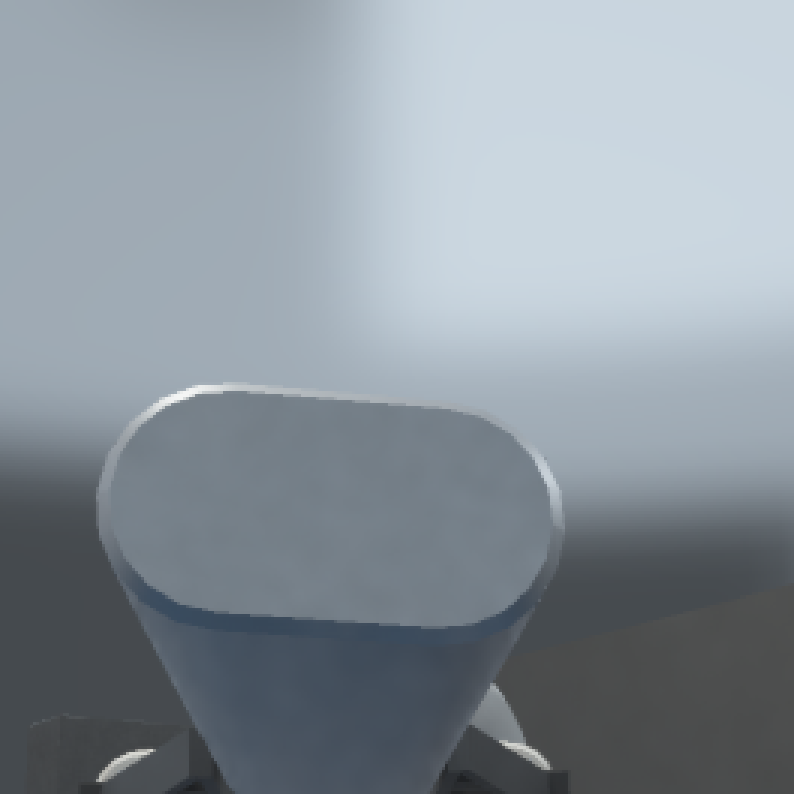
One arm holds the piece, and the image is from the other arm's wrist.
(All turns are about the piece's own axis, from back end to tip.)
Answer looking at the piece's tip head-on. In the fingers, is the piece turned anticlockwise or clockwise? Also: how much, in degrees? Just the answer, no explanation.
5° clockwise
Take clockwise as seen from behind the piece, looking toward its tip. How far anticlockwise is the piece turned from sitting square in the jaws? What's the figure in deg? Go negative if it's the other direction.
5
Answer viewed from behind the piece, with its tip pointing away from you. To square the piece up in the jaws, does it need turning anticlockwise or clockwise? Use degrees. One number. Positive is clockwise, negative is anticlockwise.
5
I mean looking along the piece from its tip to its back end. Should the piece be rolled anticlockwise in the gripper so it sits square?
yes
